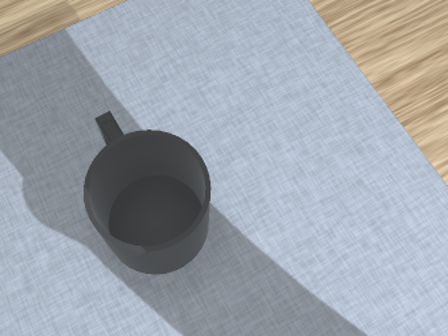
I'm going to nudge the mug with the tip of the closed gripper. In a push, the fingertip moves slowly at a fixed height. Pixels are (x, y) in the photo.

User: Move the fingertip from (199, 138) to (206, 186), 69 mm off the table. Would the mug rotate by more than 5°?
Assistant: Yes

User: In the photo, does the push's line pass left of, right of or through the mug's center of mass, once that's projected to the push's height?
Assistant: Right of it

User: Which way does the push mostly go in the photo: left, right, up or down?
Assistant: down
